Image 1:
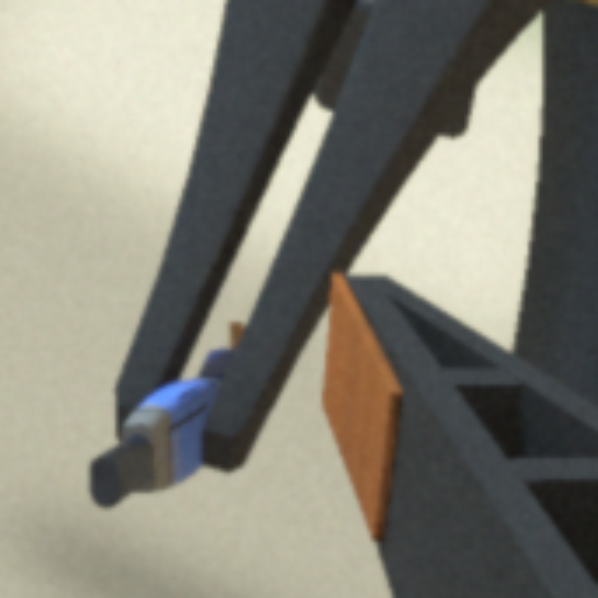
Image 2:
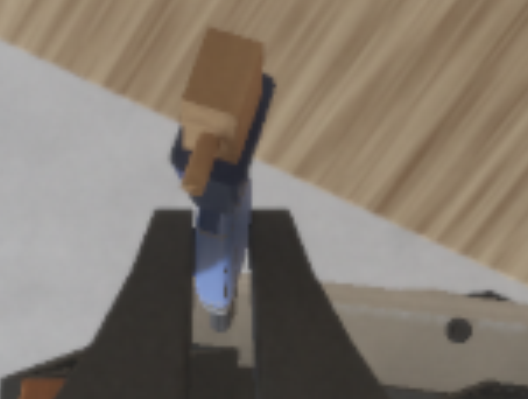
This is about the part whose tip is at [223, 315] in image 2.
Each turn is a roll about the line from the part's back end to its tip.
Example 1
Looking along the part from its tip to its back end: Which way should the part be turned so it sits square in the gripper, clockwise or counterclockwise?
clockwise
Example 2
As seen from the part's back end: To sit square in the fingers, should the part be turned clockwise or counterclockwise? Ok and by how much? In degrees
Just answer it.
counterclockwise, 18.2°
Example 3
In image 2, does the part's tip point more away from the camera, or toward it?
away
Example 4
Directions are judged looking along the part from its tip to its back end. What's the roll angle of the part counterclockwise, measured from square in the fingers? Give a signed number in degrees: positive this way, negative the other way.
18.2
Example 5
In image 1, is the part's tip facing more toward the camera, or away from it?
toward
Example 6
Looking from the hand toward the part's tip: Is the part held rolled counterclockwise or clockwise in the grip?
clockwise
